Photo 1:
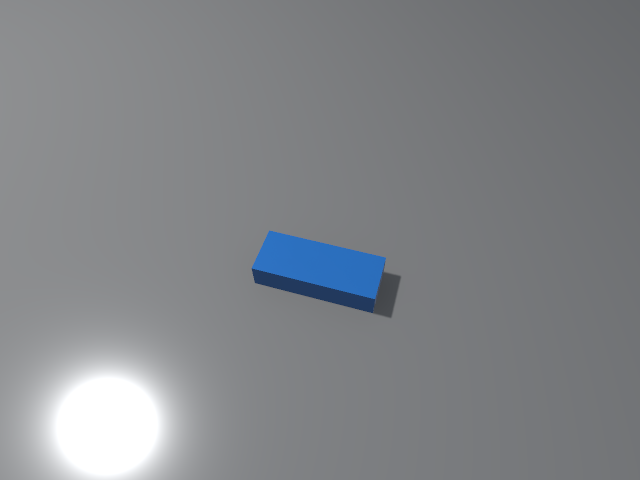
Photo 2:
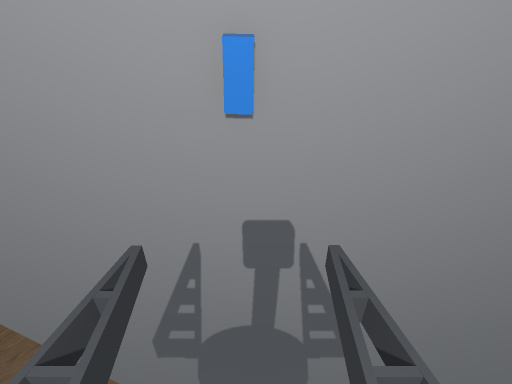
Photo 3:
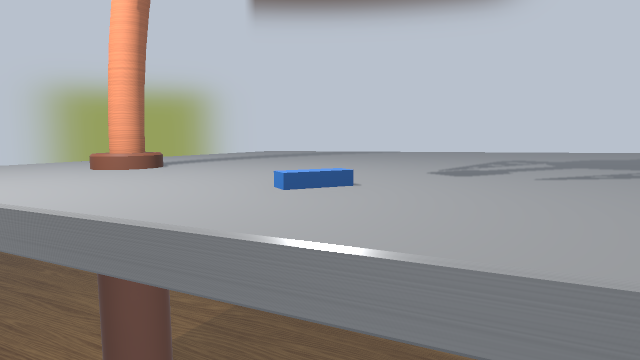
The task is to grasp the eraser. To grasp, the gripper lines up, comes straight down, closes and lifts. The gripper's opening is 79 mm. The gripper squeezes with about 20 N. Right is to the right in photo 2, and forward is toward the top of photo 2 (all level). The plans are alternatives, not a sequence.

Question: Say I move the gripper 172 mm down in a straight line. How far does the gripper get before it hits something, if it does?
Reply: About 164 mm

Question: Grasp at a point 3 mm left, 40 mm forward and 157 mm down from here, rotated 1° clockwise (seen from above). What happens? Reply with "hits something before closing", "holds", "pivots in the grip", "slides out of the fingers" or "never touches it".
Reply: holds

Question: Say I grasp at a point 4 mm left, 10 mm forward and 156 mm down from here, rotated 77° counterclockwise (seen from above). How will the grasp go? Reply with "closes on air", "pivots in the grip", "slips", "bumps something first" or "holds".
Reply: bumps something first

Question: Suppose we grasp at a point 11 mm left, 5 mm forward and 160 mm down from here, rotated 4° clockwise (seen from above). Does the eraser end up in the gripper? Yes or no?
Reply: Yes

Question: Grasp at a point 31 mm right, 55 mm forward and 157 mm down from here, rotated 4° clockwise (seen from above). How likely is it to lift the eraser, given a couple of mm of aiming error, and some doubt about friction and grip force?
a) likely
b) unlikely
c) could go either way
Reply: b

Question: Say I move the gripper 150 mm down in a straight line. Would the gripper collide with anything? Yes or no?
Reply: No

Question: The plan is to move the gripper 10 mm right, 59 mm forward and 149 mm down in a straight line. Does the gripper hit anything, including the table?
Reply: No.

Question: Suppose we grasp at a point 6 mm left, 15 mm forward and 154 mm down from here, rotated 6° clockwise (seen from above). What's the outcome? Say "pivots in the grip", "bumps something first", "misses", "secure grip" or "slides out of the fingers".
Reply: secure grip

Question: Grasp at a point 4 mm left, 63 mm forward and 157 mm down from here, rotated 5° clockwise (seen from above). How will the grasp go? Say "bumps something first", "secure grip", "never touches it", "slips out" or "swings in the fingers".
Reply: secure grip

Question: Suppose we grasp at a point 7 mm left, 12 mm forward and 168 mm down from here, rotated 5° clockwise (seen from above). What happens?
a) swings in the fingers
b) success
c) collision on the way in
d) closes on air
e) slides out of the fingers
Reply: c

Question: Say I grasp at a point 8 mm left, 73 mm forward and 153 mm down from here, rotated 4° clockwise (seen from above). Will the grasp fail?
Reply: Yes

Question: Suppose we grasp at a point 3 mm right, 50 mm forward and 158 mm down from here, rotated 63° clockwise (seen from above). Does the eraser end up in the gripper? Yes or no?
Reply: No

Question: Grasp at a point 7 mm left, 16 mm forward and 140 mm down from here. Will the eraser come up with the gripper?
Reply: No.
